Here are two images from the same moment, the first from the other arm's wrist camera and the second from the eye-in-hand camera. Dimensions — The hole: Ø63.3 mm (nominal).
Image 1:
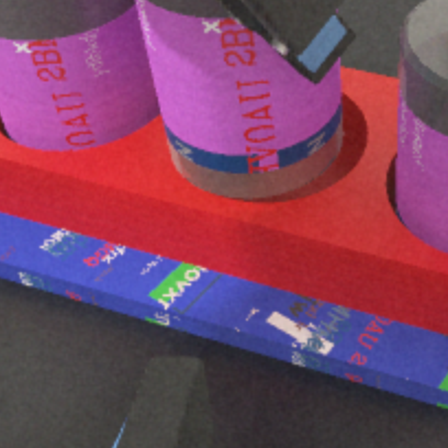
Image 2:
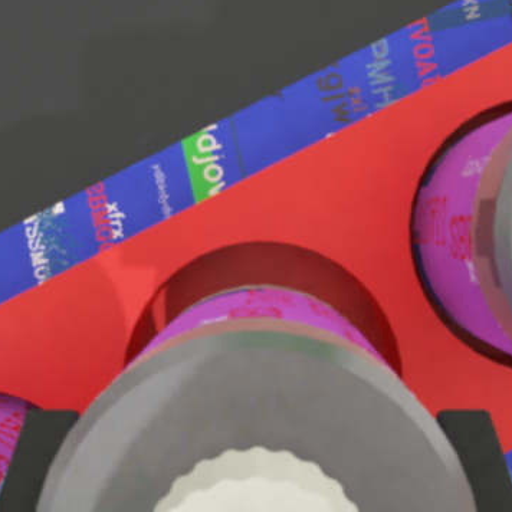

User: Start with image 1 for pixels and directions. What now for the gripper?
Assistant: Shift the held bottle 5.5 mm right and 3.2 mm away from the camera. Then slide it straight in.
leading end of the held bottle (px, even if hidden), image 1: (258,141)
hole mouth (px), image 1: (274,134)
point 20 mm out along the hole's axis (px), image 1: (269,88)
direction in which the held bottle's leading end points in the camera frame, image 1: [-0.02, 0.76, 0.65]
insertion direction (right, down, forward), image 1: [-0.03, 0.76, 0.65]
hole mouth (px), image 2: (262,381)
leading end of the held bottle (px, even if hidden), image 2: (260,411)
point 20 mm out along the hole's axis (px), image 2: (263,400)
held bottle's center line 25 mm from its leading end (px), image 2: (259,440)
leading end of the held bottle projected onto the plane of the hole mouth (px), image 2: (260,410)
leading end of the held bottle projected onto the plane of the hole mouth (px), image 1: (258,142)
